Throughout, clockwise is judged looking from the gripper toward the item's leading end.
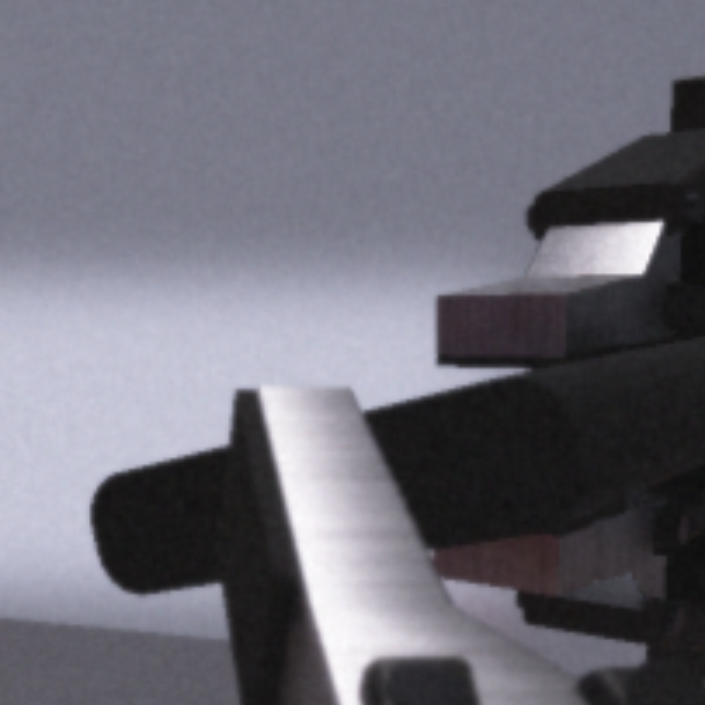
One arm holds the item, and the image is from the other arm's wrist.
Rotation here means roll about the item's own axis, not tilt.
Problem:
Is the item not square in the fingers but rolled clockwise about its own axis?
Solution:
Yes

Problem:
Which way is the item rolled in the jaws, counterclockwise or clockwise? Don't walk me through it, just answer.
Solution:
Clockwise
